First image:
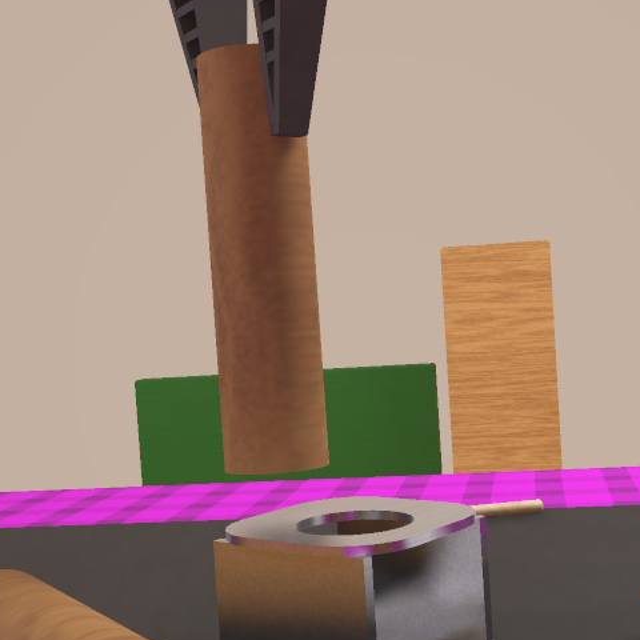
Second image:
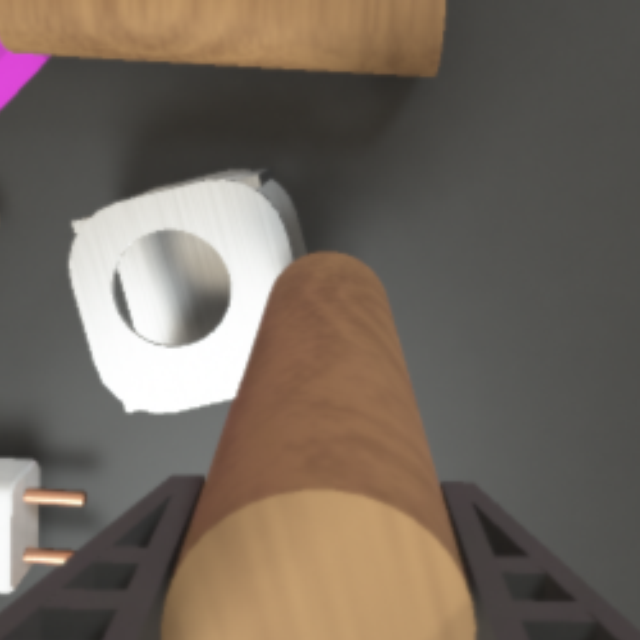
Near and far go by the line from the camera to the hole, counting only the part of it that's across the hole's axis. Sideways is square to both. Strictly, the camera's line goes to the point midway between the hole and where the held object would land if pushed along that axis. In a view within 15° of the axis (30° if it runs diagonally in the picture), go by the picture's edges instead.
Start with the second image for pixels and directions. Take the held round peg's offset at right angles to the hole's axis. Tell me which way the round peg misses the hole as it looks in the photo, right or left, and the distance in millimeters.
Right, 35.7 millimeters
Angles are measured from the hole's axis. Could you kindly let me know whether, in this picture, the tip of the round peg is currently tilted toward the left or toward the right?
The tip is tilted toward the left.
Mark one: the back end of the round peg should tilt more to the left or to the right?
left
